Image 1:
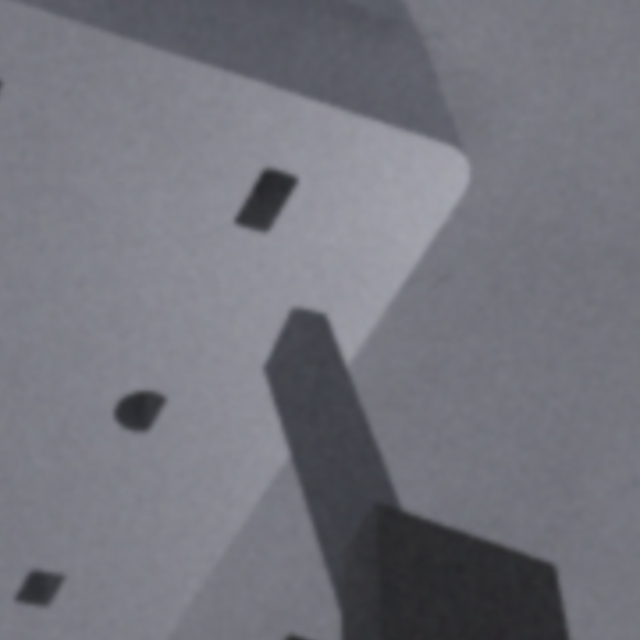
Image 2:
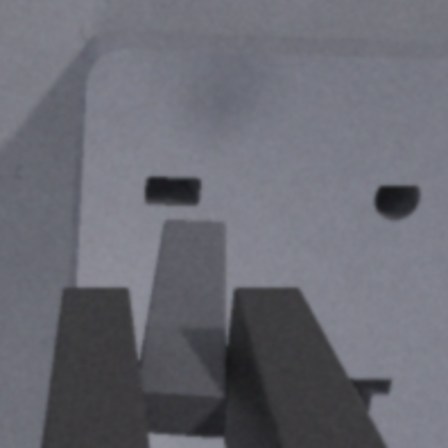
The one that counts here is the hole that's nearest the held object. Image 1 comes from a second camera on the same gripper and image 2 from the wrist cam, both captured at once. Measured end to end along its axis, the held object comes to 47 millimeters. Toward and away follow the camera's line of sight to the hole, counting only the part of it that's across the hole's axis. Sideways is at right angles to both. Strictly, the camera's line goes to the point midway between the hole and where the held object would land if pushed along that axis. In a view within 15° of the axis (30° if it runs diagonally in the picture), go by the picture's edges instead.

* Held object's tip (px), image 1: (295, 343)
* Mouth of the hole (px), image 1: (266, 200)
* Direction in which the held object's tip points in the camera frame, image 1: [-0.25, -0.52, 0.82]
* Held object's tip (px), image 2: (193, 235)
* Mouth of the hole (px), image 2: (172, 191)
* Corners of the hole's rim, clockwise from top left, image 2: (146, 176), (201, 178), (199, 206), (143, 204)
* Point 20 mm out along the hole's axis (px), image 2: (193, 233)
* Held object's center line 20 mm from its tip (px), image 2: (188, 293)
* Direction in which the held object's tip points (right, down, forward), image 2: [0.16, -0.41, 0.90]
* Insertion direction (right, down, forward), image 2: [-0.01, -0.41, 0.91]
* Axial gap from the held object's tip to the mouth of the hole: 20 mm
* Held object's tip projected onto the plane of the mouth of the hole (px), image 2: (172, 192)
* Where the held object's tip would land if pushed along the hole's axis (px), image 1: (265, 200)
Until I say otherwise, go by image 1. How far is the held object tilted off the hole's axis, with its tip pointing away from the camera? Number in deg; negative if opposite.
8
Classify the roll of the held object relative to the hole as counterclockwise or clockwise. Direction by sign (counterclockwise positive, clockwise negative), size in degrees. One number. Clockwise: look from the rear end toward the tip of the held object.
2
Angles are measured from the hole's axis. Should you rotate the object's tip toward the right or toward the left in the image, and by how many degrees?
Toward the right, 4°
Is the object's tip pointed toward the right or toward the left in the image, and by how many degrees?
Toward the left, 4°
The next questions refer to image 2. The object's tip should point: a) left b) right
a
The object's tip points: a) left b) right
b
